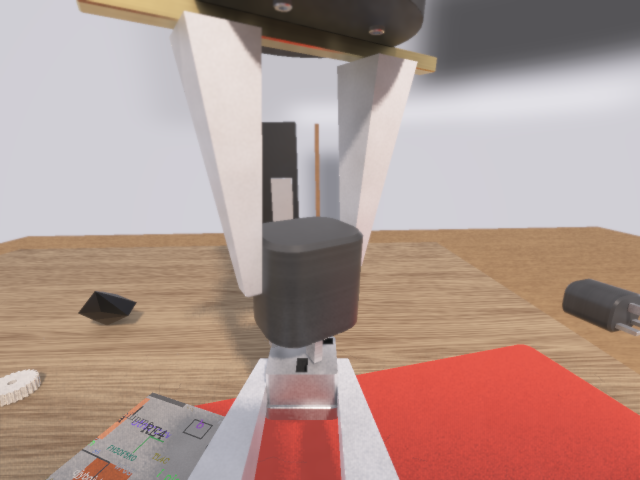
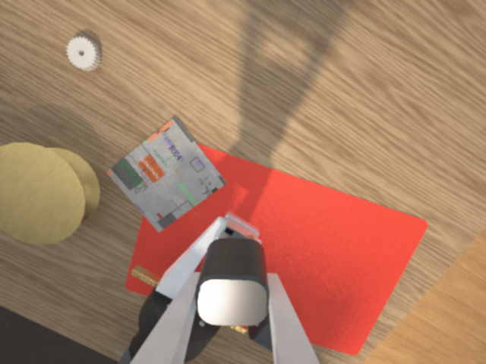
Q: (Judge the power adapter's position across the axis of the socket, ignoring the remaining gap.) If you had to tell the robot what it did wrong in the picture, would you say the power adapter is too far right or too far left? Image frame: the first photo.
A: I'd say it's too far right.
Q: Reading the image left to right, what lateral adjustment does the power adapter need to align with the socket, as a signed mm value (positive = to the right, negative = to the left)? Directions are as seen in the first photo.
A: -1 mm
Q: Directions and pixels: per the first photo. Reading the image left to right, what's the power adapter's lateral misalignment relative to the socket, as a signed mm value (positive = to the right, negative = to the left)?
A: +1 mm
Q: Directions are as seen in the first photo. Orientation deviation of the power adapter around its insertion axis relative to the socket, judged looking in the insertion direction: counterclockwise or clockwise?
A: counterclockwise
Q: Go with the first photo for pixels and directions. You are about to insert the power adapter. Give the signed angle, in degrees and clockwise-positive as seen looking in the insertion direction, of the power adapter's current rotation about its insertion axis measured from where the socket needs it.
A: -32°
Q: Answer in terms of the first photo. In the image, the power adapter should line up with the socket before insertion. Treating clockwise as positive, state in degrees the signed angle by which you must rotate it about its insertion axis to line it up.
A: +32°
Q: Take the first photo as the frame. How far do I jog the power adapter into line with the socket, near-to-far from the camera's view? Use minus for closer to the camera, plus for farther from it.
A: -2 mm
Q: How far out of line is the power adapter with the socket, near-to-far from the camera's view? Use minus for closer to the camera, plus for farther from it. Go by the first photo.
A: +2 mm
